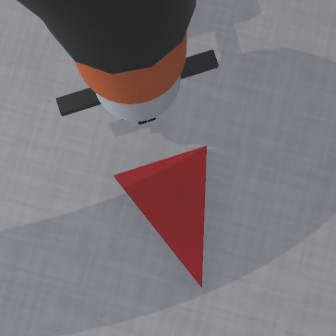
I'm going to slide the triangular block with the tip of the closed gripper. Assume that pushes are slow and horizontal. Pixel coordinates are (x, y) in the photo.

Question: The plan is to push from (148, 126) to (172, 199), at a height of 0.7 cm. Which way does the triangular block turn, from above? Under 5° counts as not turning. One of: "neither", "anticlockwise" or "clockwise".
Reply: neither
